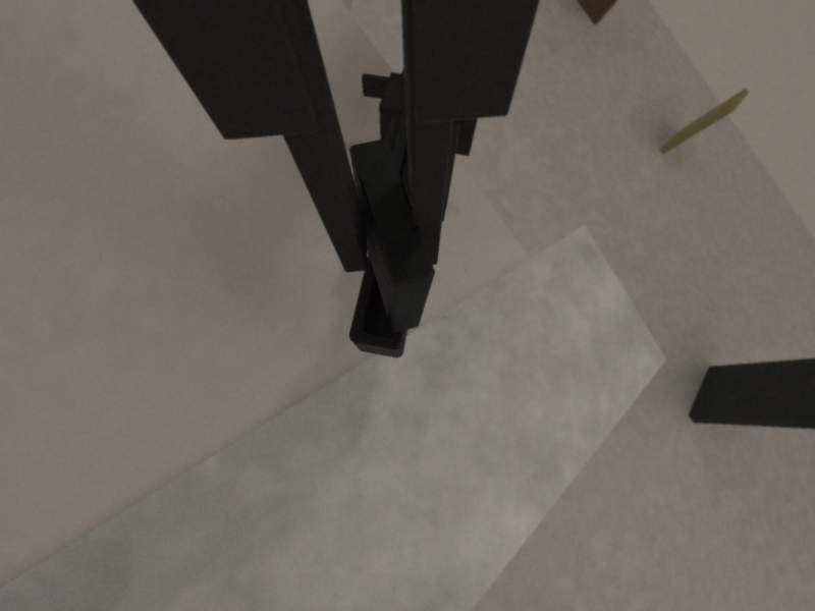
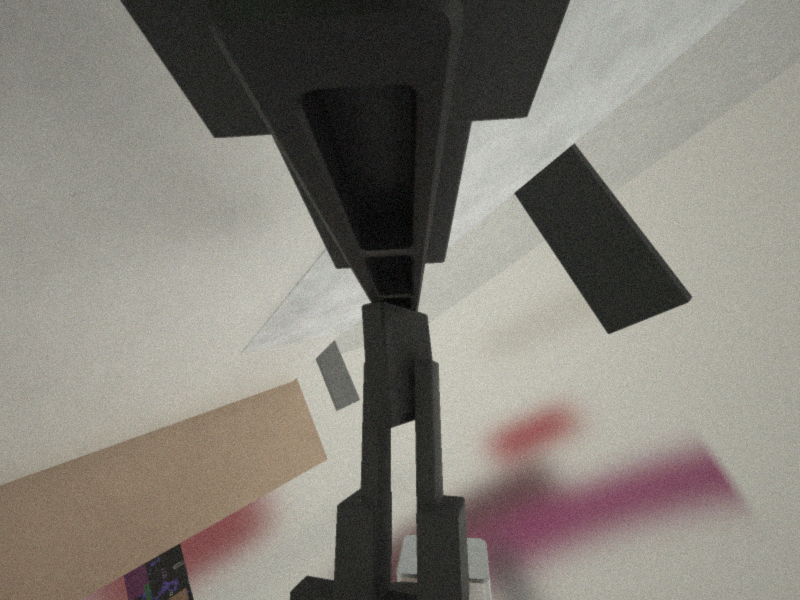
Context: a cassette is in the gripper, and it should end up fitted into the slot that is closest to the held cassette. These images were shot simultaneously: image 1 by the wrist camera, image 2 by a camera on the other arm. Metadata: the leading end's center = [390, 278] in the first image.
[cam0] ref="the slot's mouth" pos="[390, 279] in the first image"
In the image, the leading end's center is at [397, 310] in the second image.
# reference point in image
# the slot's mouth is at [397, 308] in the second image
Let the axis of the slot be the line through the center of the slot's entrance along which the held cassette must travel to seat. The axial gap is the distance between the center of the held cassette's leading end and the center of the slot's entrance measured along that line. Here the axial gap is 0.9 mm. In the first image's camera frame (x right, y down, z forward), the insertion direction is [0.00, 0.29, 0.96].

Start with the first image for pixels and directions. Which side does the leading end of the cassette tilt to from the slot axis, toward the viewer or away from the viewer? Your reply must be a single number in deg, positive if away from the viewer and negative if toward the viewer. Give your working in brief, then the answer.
Leading end at [390, 278]
50 mm back along its center line: [389, 228]
If it were straight, that would be at [383, 231]
The difference has a component of 2.6 px away from the viewer
At about 2.26 px/mm, that's 2.6 / 2.26 = 1.2 mm
Its tail end leans asin(1.2 / 50) = 1° that way, so its leading end points toward the viewer
So: -1
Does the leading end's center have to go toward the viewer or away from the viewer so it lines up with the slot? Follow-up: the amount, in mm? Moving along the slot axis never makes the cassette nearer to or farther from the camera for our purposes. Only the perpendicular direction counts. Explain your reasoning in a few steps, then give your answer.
The first image: leading end at [390, 278], slot at [390, 279]
The second image: leading end at [397, 310], slot at [397, 308]
Let g be the gap along the axis, d the offset away from the first image's camera, and s the offset to the right in the first image
s ≈ 0.0 mm
In the first image it looks 0.3 mm out along the axis: 0.37 g + 0.93 d = 0.3
In the second image it looks 0.9 mm out along the axis: 0.98 g - 0.17 d - 0.06 s = 0.9
Solving: g = 0.9 mm, d = 0.0 mm
So: 0.0 mm
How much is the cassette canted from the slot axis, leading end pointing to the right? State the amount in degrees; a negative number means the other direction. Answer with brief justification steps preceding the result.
Leading end at [390, 278]
50 mm back along its center line: [389, 228]
If it were straight, that would be at [383, 231]
The difference has a component of 6.3 px to the right
At about 2.55 px/mm, that's 6.3 / 2.55 = 2.5 mm
Its tail end leans asin(2.5 / 50) = 3° that way, so its leading end points to the left
So: -3
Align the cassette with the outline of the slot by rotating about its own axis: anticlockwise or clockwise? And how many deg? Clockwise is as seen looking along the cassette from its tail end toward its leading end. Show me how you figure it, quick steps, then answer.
Across its leading end, its midline runs from [378, 281] to [401, 275]
Matched to the slot, that would run from [378, 276] to [401, 281]
So it's rolled about 28° anticlockwise
So: Clockwise, 28°
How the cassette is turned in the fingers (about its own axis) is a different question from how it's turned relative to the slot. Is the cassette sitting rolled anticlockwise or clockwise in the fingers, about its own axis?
Anticlockwise
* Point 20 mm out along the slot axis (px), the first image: [388, 264]
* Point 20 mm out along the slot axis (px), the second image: [399, 340]
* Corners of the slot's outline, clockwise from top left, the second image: [380, 299], [411, 297], [410, 315], [387, 316]
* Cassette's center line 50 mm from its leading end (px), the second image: [405, 392]
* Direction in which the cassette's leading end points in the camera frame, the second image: [-0.09, -0.97, 0.24]
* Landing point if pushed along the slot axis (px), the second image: [397, 308]
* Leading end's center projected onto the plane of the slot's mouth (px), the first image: [390, 279]
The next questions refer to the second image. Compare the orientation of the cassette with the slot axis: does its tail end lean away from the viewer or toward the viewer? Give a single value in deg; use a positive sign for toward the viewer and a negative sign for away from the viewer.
2
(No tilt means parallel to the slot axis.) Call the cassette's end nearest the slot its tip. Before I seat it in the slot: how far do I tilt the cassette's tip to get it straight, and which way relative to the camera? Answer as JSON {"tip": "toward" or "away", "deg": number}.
{"tip": "toward", "deg": 2}
